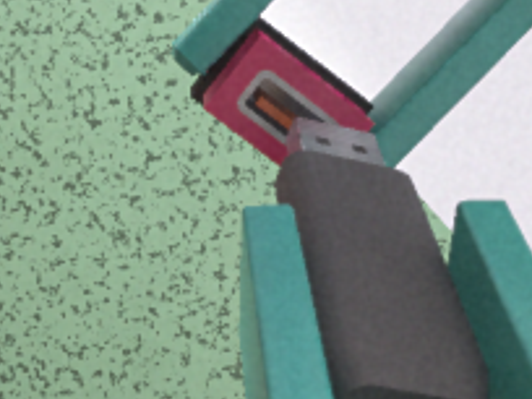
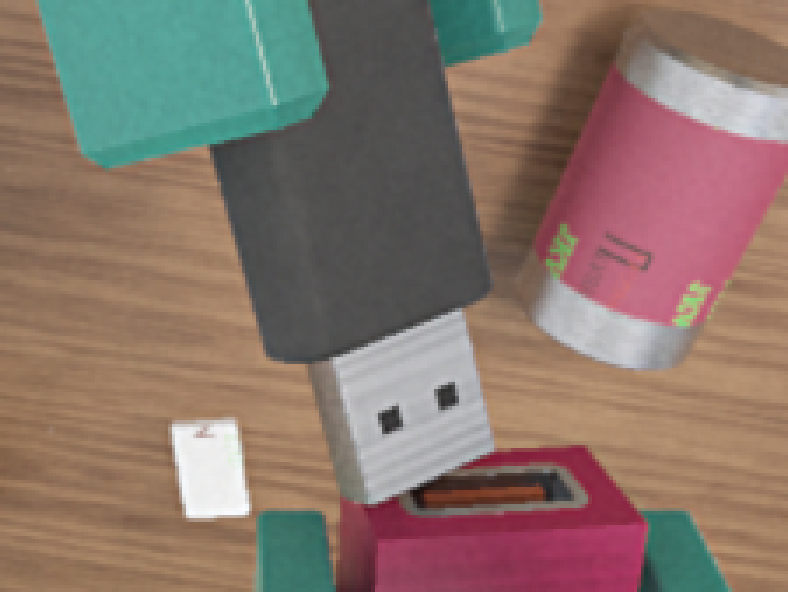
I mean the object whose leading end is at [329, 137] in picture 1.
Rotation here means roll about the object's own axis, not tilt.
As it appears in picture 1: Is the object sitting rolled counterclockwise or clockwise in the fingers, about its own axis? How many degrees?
16 deg clockwise

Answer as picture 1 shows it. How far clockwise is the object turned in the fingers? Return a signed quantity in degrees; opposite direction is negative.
16

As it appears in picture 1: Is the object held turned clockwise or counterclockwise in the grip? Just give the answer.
clockwise

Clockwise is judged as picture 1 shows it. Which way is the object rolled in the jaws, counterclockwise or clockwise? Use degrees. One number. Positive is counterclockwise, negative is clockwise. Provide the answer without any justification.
-16
